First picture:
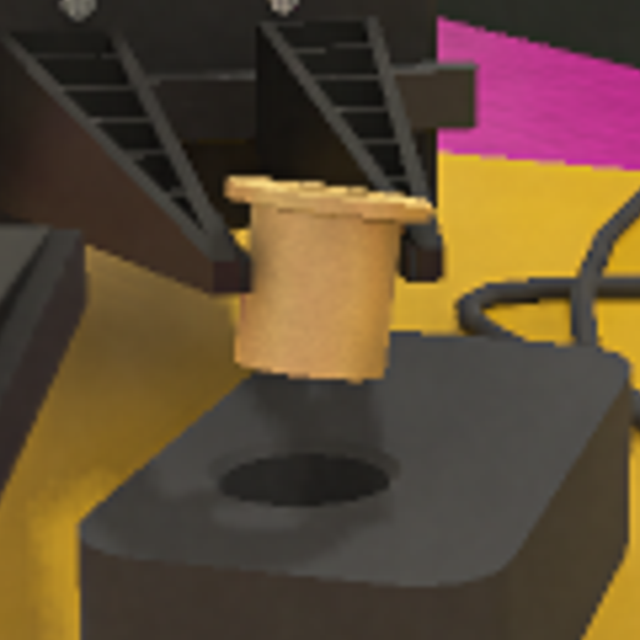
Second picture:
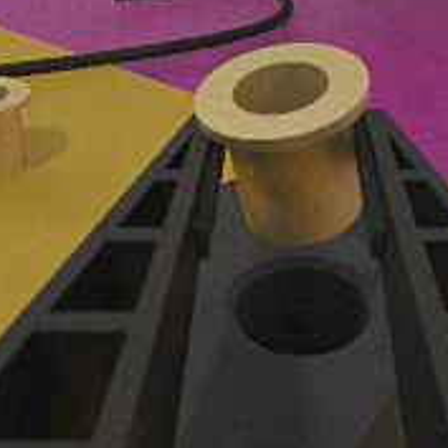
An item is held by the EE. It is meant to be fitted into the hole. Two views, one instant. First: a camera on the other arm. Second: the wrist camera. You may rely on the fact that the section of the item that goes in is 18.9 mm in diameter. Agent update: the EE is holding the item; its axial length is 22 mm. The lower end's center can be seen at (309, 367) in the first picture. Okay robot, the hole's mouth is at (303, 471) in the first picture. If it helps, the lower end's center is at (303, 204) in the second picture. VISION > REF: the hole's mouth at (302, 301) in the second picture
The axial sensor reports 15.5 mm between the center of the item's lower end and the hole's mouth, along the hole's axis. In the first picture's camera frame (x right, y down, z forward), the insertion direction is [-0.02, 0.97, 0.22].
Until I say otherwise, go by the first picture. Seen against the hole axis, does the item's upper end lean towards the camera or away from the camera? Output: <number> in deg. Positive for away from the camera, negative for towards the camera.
10
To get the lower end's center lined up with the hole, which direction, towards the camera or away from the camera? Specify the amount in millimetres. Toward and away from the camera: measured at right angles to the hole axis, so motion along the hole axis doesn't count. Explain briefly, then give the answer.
The first picture: lower end at (309, 367), hole at (303, 471)
The second picture: lower end at (303, 204), hole at (302, 301)
Let g be the gap along the axis, d the offset away from the first picture's camera, and s the offset to the right in the first picture
s ≈ 0.8 mm
In the first picture it looks 13.0 mm out along the axis: 0.94 g + 0.34 d = 13.0
In the second picture it looks 15.0 mm out along the axis: 0.78 g - 0.61 d + 0.12 s = 15.0
Solving: g = 15.5 mm, d = -4.6 mm
Answer: 4.6 mm away
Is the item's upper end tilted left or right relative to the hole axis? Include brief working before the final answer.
Lower end at (309, 367)
20 mm back along its center line: (328, 209)
If it were straight, that would be at (308, 212)
The difference has a component of 20.0 px right
At about 8.09 px/mm, that's 20.0 / 8.09 = 2.5 mm
Its upper end leans asin(2.5 / 20) = 7° that way, so its lower end points left
Answer: Right
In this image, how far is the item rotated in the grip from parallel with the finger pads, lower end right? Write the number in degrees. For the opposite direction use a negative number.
-9
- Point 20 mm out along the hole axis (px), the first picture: (302, 322)
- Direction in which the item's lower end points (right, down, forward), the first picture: [-0.12, 0.99, 0.04]
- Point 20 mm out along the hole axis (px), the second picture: (302, 194)
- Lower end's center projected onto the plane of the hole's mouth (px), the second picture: (302, 283)
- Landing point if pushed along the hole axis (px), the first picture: (310, 483)
